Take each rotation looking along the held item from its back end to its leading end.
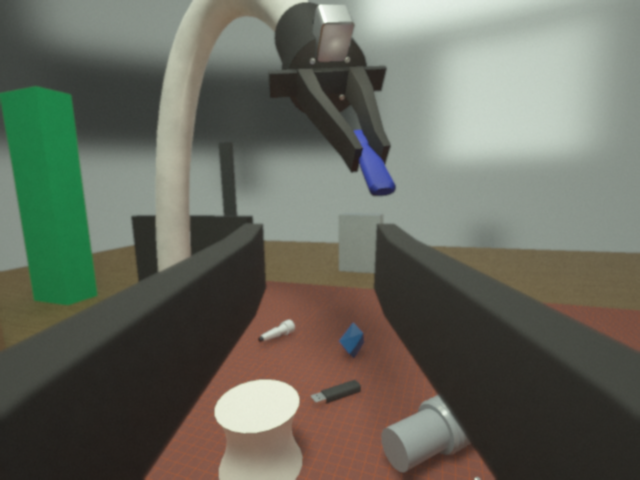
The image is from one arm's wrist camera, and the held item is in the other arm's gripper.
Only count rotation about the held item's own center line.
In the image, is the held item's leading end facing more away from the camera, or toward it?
Toward
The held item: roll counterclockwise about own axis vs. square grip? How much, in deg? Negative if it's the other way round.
-7
